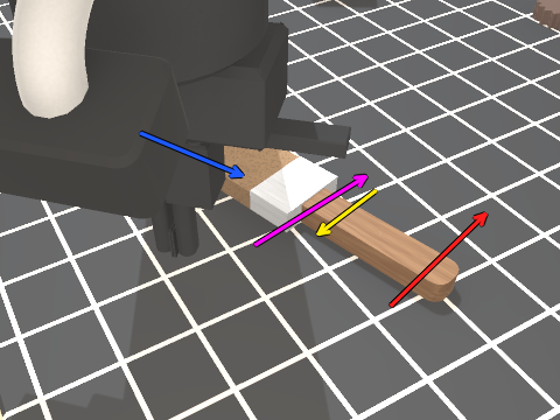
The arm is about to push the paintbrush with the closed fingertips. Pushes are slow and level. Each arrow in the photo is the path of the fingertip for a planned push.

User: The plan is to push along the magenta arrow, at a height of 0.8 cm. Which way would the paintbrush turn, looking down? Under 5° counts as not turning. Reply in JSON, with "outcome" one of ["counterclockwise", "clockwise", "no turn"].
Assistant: {"outcome": "counterclockwise"}
